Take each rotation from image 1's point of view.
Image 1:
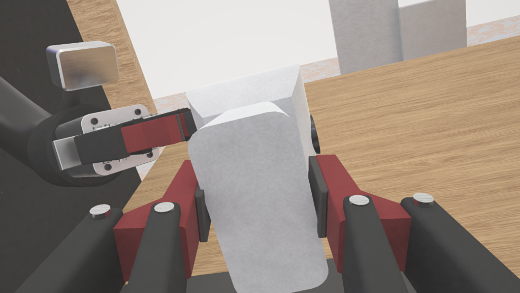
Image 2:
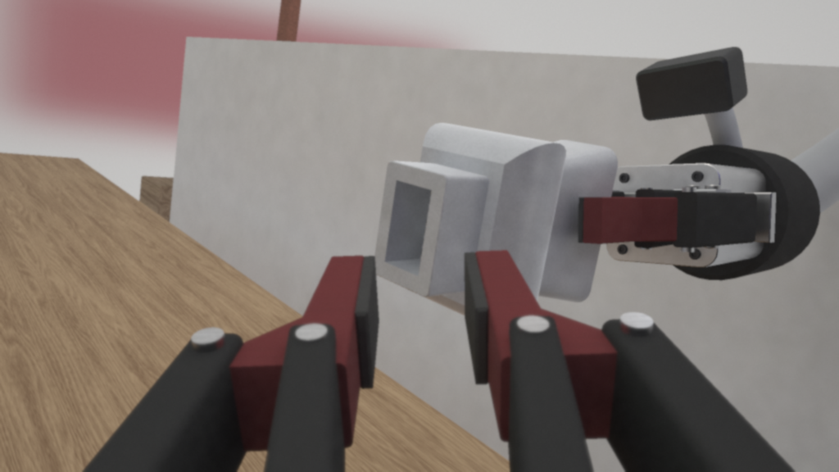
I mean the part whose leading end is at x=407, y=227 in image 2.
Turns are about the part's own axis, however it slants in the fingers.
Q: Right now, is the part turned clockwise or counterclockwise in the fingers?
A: Counterclockwise
